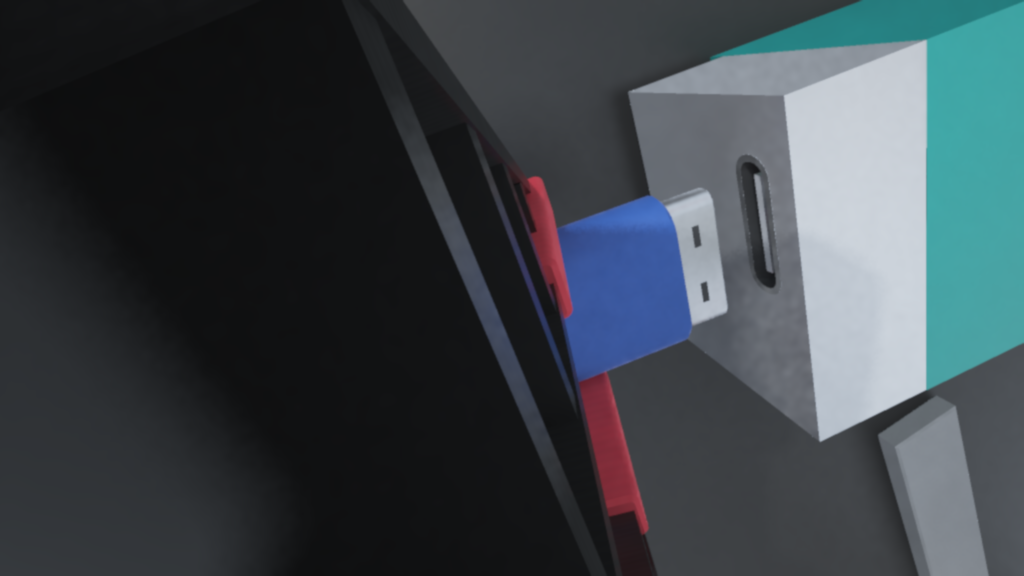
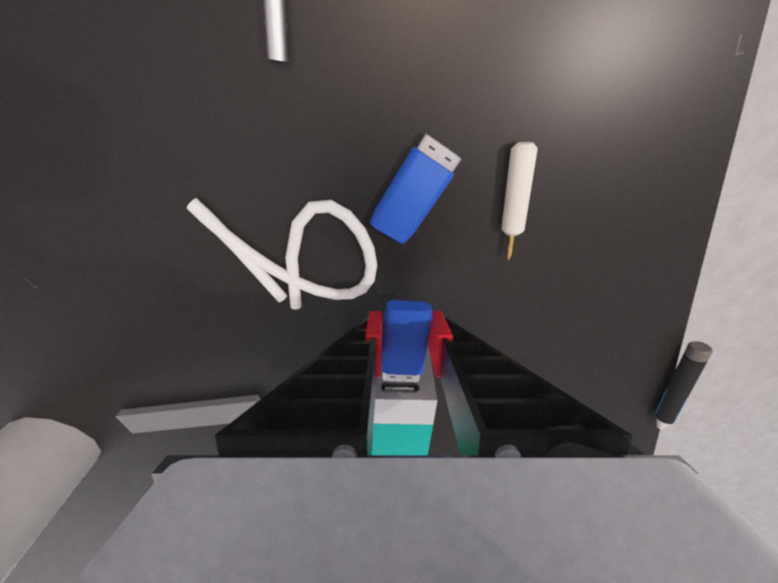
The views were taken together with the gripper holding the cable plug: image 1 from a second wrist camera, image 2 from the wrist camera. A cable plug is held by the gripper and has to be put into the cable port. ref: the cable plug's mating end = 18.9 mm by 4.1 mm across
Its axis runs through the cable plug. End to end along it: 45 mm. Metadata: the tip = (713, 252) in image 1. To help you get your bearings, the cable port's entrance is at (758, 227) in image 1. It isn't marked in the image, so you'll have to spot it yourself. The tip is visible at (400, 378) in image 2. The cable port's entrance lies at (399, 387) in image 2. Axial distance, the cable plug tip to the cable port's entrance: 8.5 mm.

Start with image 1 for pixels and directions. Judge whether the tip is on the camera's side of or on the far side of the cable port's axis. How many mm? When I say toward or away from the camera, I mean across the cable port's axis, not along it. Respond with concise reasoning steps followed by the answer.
Image 1: tip at (713, 252), cable port at (758, 227)
Image 2: tip at (400, 378), cable port at (399, 387)
Let g be the gap along the axis, d the offset away from image 1's camera, and s the offset downward in image 1
s ≈ 0.7 mm
In image 1 it looks 6.5 mm out along the axis: 0.85 g + 0.52 d = 6.5
In image 2 it looks 0.2 mm across the axis (right is positive): -0.56 d - 0.83 s = 0.2
Solving: g = 8.5 mm, d = -1.4 mm
Final answer: camera's side, 1.4 mm

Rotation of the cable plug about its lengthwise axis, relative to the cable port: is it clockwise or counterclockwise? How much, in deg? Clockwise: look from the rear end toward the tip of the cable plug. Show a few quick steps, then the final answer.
Across its tip, its midline runs from (704, 188) to (721, 310)
Matched to the cable port, that would run from (704, 188) to (721, 310)
So it's rolled about 0°
Final answer: 0°

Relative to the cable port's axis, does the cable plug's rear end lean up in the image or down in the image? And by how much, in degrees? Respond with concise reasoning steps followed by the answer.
Tip at (713, 252)
20 mm back along its center line: (579, 303)
If it were straight, that would be at (582, 308)
The difference has a component of 5.8 px up in the image
At about 7.55 px/mm, that's 5.8 / 7.55 = 0.8 mm
Its rear end leans asin(0.8 / 20) = 2° that way, so its tip points down in the image
Final answer: up, 2°

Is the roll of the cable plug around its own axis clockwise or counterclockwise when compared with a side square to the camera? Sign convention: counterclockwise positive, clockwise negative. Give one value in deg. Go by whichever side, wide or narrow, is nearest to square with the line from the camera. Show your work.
Across its tip, its midline runs from (704, 188) to (721, 310)
Square to the camera, that would run from (687, 189) to (739, 316)
So it's rolled about 28° clockwise
Final answer: -28
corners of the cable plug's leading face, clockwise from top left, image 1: (695, 185), (712, 190), (729, 316), (713, 305)
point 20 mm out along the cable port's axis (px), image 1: (633, 280)
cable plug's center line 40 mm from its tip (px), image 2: (408, 314)
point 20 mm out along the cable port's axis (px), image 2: (401, 360)
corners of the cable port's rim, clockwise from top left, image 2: (381, 383), (417, 384), (418, 391), (380, 390)
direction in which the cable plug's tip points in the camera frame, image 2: [-0.06, 0.85, 0.53]
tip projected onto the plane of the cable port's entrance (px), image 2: (399, 389)
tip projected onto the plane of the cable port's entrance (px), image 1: (766, 230)

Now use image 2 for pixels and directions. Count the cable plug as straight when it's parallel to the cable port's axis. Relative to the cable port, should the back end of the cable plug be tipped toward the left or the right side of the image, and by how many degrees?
Toward the left side, 2 degrees

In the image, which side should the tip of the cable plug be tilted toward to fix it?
Right

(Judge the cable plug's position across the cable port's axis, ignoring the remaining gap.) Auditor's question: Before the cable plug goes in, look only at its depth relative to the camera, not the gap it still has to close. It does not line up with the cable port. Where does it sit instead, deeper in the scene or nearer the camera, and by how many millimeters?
Nearer the camera, 1.5 mm
